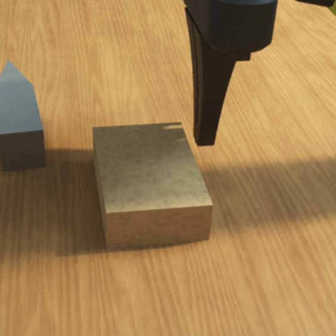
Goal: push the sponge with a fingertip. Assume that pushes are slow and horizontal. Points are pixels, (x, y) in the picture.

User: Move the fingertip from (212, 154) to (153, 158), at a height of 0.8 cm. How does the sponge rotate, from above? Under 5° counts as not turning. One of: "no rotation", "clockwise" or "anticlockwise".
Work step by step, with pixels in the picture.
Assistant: In the picture, it goes mostly left.
The center of mass is at (147, 179). Projected to the push's height, it's at (146, 187).
The push's line passes above the center of mass.
Pushing left, above the center of mass, turns it counterclockwise.
Answer: anticlockwise
